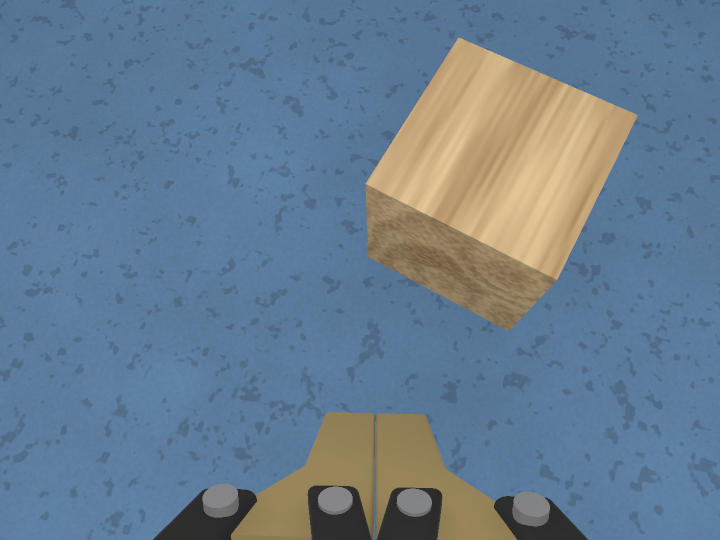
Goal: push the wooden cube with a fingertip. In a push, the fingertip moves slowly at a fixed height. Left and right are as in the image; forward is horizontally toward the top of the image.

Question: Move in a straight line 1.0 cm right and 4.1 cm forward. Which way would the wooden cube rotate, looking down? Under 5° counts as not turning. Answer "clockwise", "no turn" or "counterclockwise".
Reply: clockwise

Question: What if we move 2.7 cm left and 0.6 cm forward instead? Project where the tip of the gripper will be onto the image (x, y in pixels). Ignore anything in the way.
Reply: [226, 413]
